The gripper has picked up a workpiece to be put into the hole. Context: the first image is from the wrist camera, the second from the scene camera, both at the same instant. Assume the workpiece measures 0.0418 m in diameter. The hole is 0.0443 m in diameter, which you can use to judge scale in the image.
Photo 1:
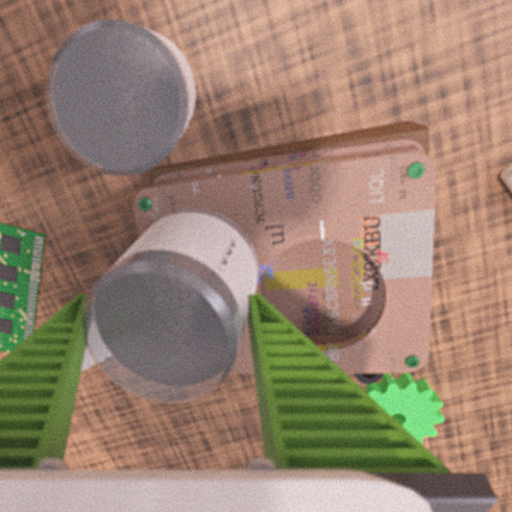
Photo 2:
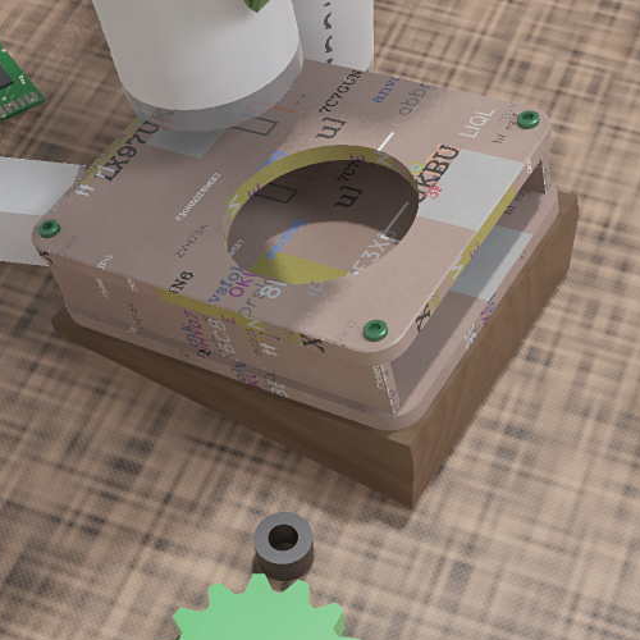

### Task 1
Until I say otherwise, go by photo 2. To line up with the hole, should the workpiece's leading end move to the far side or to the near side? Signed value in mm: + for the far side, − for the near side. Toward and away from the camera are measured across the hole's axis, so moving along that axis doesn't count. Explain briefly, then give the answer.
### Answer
Photo 2: leading end at [216, 79], hole at [319, 211]
Photo 1: leading end at [198, 266], hole at [320, 298]
Let g be the gap along the axis, d the offset away from photo 2's camera, and s the offset to the right in photo 2
s ≈ -13.4 mm
In photo 2 it looks 35.4 mm out along the axis: 0.77 g + 0.64 d + 0.02 s = 35.4
In photo 1 it looks -7.8 mm out along the axis: 0.44 g - 0.54 d - 0.72 s = -7.8
Solving: g = 11.6 mm, d = 41.8 mm
Answer: -41.8
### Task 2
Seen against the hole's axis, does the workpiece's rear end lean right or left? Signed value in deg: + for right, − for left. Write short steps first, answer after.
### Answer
Leading end at [216, 79]
10 mm back along its center line: [205, 42]
If it were straight, that would be at [204, 42]
The difference has a component of 1.6 px right
At about 4.43 px/mm, that's 1.6 / 4.43 = 0.4 mm
Its rear end leans asin(0.4 / 10) = 2° that way, so its leading end points left
Answer: 2
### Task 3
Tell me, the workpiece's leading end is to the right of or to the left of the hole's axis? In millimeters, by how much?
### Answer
Left, 13.4 mm
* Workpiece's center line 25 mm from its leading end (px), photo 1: [180, 297]
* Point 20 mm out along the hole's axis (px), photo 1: [317, 325]
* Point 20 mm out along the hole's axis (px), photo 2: [298, 139]
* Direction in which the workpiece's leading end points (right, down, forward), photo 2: [0.15, 0.60, 0.78]
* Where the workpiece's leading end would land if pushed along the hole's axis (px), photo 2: [229, 119]
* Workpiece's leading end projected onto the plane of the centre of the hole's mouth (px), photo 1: [206, 254]
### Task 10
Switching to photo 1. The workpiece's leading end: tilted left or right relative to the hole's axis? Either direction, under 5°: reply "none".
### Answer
none
